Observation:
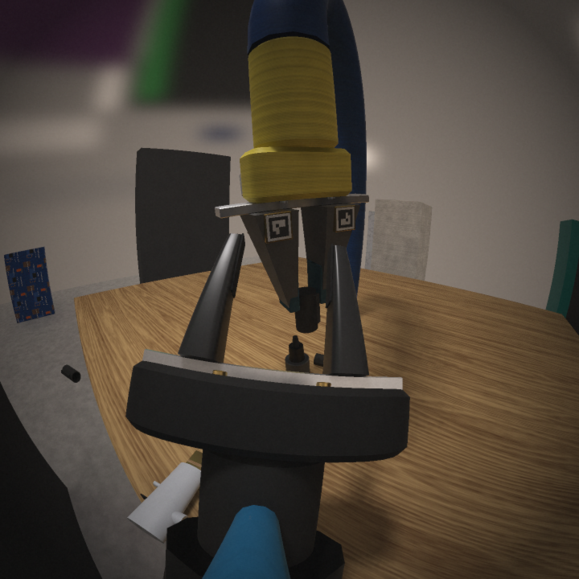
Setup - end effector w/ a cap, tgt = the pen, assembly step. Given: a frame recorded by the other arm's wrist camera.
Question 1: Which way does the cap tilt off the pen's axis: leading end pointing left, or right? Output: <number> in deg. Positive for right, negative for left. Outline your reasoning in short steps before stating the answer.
Leading end at (307, 327)
30 mm back along its center line: (304, 292)
If it were straight, that would be at (304, 292)
The difference has a component of 0.4 px left
At about 1.35 px/mm, that's 0.4 / 1.35 = 0.3 mm
Its back end leans asin(0.3 / 30) = 1° that way, so its leading end points right
Final answer: 1
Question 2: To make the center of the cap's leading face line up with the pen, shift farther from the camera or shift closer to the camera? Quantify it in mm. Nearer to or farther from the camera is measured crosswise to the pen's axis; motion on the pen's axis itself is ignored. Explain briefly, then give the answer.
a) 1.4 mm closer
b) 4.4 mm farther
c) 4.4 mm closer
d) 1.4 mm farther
Leading end at (307, 327), pen at (295, 336)
Gap along the axis ≈ 9.9 mm
Pushed straight on, it lands at (307, 338)
Its miss has a component of 2.8 px closer to the camera
Scale that way ≈ 0.64 px/mm
Offset = 2.8 / 0.64 = 4.4 mm
Final answer: b
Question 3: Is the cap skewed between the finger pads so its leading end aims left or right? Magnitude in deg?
0 deg
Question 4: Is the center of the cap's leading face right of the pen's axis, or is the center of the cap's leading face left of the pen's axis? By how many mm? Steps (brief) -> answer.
Leading end at (307, 327), pen at (295, 336)
Gap along the axis ≈ 9.9 mm
Pushed straight on, it lands at (307, 338)
Its miss has a component of 12.3 px right
Scale that way ≈ 1.23 px/mm
Offset = 12.3 / 1.23 = 10.0 mm
Final answer: right, 10.0 mm
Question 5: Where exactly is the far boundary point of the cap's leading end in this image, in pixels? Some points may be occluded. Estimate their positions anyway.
(306, 322)
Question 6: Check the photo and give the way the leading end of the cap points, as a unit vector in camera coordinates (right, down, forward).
[0.09, 0.93, 0.36]
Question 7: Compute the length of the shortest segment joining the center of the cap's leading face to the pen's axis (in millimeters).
10.9 mm
